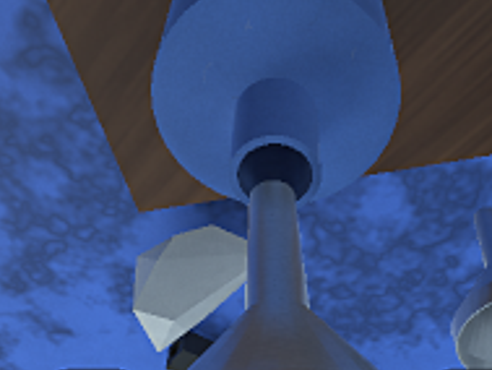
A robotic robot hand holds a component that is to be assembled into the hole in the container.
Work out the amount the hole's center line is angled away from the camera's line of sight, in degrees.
35

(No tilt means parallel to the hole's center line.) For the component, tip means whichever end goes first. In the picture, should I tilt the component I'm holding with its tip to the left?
No

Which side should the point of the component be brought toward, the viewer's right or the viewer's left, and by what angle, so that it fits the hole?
The viewer's right, 2°

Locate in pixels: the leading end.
x=272, y=198

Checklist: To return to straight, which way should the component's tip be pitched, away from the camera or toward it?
The tip should be pitched 4° away from the camera.

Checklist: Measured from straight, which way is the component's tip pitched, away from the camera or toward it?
The tip is pitched 4° toward the camera.

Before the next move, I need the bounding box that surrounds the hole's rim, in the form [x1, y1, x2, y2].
[237, 143, 312, 206]

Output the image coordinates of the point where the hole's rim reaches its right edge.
x=312, y=177

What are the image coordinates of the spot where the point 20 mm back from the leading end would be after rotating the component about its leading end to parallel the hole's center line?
x=271, y=254

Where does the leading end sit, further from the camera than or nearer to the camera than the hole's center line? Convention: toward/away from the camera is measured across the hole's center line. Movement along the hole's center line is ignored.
further

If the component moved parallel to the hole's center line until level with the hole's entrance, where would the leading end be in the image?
x=272, y=191

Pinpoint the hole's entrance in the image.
x=274, y=176

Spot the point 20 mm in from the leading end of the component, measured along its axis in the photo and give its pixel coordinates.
x=274, y=258

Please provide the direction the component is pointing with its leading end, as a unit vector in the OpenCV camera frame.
[-0.04, -0.77, 0.64]

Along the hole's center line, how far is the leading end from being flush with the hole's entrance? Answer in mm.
2.7 mm
